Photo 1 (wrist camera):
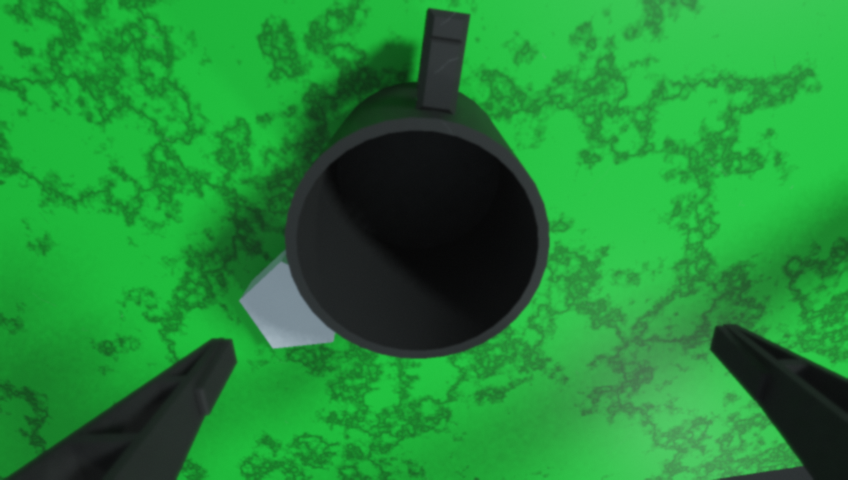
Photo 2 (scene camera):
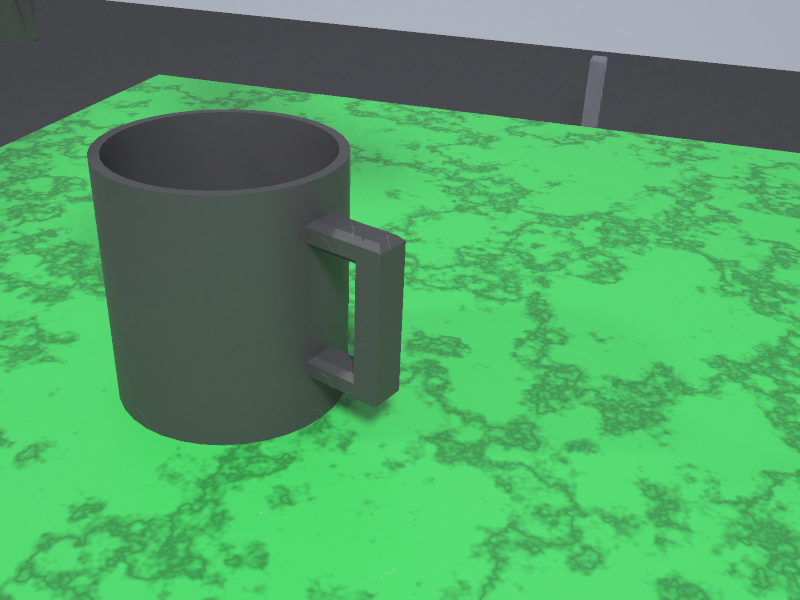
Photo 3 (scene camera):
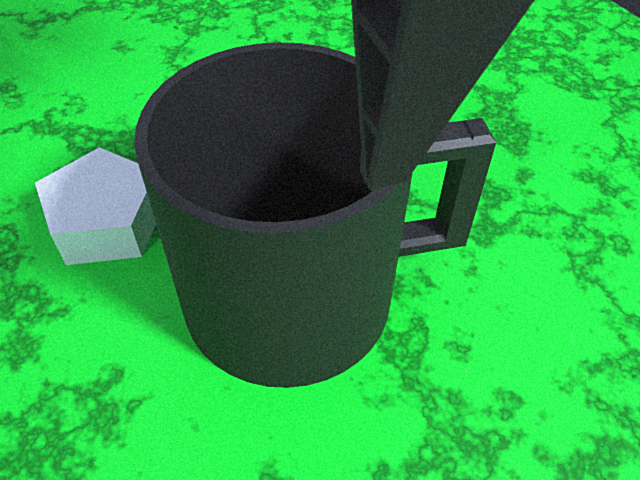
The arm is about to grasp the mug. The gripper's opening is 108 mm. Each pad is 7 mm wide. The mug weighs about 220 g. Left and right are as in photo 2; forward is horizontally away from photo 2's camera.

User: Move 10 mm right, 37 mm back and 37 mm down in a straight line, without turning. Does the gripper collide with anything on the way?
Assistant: No.
